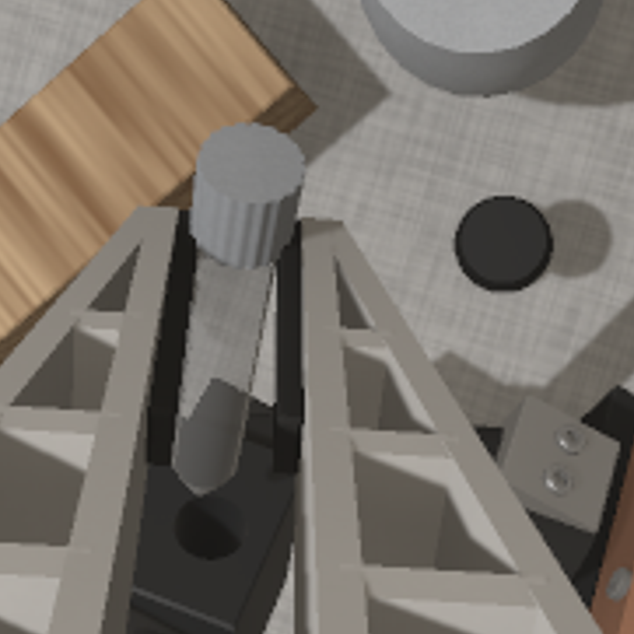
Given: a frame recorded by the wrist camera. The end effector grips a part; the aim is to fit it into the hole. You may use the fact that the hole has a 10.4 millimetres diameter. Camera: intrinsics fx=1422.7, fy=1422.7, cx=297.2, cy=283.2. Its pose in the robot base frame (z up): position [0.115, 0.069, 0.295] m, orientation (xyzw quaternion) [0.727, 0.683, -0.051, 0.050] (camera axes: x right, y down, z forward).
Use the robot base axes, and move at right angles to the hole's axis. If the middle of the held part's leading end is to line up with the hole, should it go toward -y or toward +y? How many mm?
+y, 1.9 mm
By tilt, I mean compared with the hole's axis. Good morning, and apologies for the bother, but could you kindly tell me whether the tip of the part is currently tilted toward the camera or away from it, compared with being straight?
Away
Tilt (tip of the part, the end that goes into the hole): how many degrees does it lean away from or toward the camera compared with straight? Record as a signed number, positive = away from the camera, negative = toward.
2°
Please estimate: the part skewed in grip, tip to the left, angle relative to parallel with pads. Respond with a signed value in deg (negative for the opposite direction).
3
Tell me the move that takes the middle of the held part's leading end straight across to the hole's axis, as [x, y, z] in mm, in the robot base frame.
[0.1, 1.9, -0.5]
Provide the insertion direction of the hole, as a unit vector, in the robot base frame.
[0.62, -0.25, -0.74]
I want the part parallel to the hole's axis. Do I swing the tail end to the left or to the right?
Left
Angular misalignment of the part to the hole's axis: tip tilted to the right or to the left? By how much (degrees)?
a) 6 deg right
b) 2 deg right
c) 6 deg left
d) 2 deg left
d
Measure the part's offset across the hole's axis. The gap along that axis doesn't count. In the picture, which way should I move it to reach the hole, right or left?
right
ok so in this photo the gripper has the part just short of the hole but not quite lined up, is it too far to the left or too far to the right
too far to the left
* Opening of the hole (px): [210, 527]
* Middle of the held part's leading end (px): [200, 488]
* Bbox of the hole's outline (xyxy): [173, 495, 246, 559]
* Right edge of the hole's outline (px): [246, 530]
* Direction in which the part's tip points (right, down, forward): [-0.13, 0.60, 0.79]
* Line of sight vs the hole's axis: 30 deg
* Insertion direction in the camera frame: [-0.10, 0.64, 0.76]
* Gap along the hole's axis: 10.5 mm
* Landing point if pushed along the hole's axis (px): [196, 527]
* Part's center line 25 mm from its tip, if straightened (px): [209, 381]
